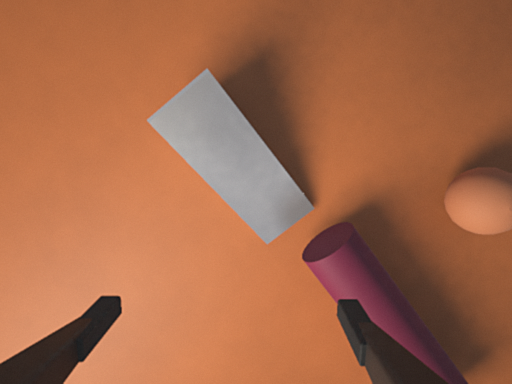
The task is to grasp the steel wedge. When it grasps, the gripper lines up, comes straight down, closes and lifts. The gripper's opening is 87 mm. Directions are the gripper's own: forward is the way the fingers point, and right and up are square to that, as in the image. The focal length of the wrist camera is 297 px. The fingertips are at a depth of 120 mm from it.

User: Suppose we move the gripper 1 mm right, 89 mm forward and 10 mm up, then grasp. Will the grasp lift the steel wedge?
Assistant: No
